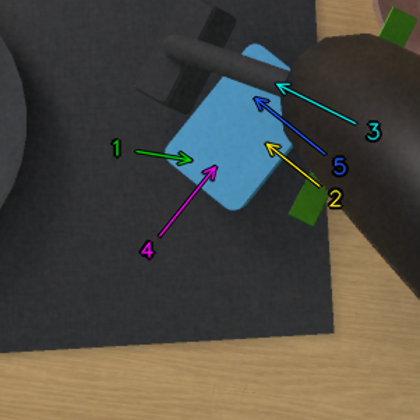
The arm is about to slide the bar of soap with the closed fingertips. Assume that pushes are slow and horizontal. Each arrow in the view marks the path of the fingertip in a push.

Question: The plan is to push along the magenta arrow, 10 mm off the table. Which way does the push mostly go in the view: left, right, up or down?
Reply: up

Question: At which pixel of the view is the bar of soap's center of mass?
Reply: (246, 127)

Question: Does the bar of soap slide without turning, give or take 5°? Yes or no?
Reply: Yes
